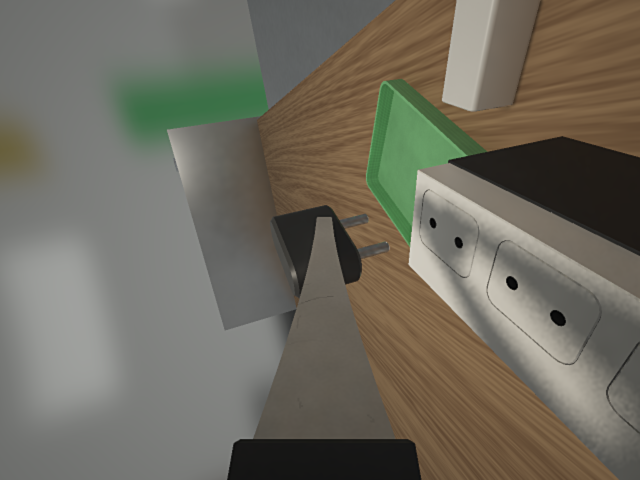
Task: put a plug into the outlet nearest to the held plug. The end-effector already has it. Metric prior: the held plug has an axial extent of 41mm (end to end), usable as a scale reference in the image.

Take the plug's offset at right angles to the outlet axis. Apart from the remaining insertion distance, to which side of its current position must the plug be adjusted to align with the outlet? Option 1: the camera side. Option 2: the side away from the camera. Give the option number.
2
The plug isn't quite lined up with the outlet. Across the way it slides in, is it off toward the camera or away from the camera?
toward
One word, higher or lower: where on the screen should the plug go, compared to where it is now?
lower
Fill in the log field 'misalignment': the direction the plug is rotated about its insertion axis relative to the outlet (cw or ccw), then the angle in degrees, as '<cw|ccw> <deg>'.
cw 11
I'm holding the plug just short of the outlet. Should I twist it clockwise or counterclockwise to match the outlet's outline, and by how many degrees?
Counterclockwise, 11 degrees.
